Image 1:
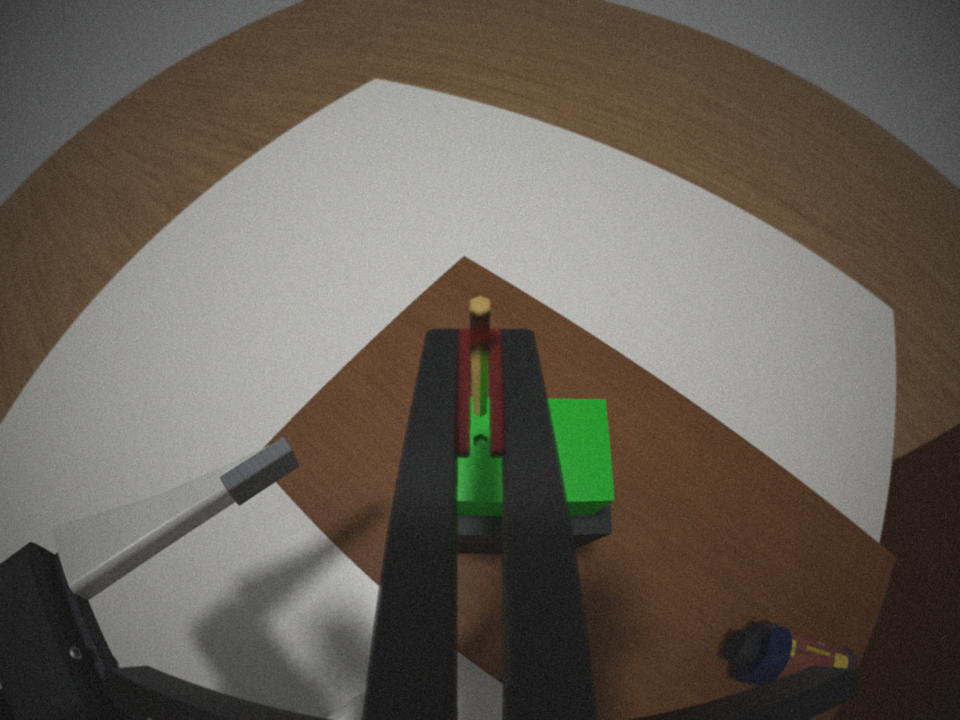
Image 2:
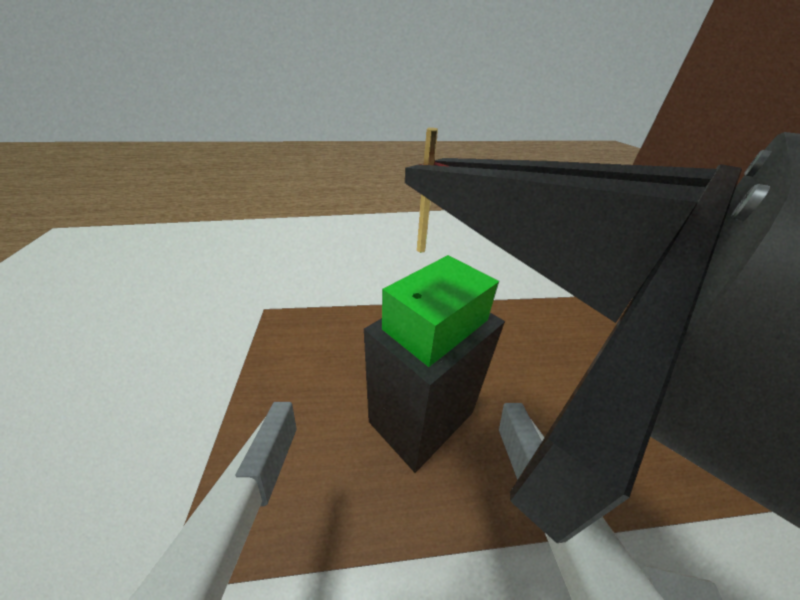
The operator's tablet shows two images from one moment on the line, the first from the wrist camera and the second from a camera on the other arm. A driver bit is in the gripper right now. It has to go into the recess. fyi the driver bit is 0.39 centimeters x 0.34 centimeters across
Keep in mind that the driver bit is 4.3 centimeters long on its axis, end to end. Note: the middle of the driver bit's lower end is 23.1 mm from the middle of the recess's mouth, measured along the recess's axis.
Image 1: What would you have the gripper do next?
It's lined up and straight, so push it straight in.
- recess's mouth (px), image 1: x=480, y=440
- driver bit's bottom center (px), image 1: x=479, y=410
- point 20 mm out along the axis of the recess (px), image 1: x=480, y=415
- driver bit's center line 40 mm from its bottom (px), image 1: x=479, y=316
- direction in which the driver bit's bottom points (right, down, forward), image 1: [0.00, 0.49, 0.87]
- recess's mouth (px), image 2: x=417, y=295
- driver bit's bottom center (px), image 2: x=421, y=250
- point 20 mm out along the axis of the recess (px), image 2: x=420, y=257
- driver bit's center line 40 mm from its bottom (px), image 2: x=431, y=140
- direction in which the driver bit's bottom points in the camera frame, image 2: [-0.04, 0.78, 0.63]
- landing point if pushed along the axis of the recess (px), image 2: x=416, y=296
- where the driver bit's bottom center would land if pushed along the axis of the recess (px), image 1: x=479, y=440
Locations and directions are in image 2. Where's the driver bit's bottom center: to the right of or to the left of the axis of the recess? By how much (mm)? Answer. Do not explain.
0 mm
